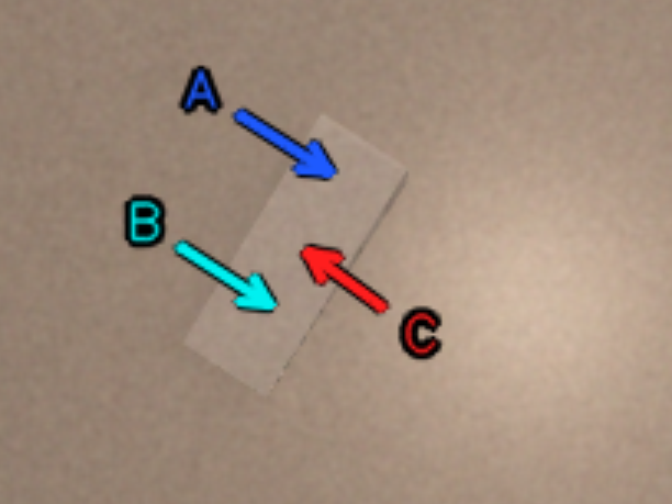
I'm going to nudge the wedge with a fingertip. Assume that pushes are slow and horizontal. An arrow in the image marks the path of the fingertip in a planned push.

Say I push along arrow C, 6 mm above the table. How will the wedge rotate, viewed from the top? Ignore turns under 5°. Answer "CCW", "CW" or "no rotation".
CW

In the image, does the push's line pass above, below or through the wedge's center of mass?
Below it

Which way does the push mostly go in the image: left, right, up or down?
left

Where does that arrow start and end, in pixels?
From (381, 306) to (308, 252)
